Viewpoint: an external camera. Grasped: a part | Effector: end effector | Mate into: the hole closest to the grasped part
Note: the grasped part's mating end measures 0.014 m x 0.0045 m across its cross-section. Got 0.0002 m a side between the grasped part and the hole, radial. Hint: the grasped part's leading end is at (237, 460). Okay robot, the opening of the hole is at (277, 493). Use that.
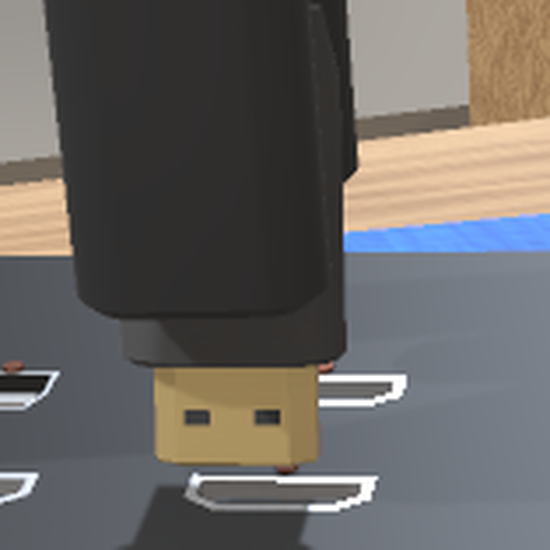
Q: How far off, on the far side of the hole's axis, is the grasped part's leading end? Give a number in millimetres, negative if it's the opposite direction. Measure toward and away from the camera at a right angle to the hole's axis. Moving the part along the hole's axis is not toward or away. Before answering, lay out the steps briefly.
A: Leading end at (237, 460), hole at (277, 493)
Gap along the axis ≈ 1.9 mm
Pushed straight in, it lands at (238, 480)
Its miss has a component of 15.2 px farther from the camera
Scale that way ≈ 4.89 px/mm
Offset = 15.2 / 4.89 = 3.1 mm
Answer: 3.1
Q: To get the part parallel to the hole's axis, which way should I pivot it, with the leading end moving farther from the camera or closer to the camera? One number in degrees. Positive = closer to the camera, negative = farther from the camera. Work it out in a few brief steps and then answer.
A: If it were straight, the part would be seen about 65° from end-on
It's seen about 78° from end-on
Its rear end leans 78 - 65 = 13° farther from the camera, so its leading end points closer to the camera
Answer: -13
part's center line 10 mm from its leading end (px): (233, 347)
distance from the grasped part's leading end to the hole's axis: 4.5 mm
